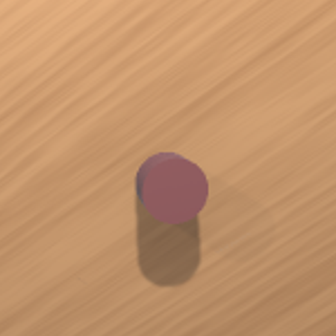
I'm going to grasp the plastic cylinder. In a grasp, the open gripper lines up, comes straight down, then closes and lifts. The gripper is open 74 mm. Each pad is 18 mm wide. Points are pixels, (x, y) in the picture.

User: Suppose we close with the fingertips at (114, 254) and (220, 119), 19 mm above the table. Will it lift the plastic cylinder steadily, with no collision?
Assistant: Yes.
